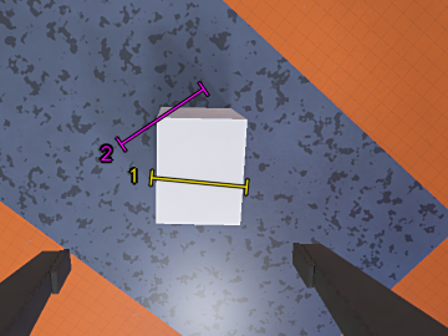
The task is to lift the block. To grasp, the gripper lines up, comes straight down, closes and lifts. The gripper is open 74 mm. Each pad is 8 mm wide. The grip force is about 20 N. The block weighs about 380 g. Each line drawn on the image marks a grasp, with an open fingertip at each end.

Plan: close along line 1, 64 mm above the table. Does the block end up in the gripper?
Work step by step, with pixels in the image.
Open fingertips: (151, 177) and (246, 187)
Way in: clear.
The fingers overlap it by 26 mm from their tips.
Width at the pads: 62 mm
Once gripped, the pads press on it about 5° from head-on.
Weight: about 380 g
Center of mass: (197, 160), 13 mm horizontally from the middle of where it's gripped
The pads can hold that.
Answer: Yes.
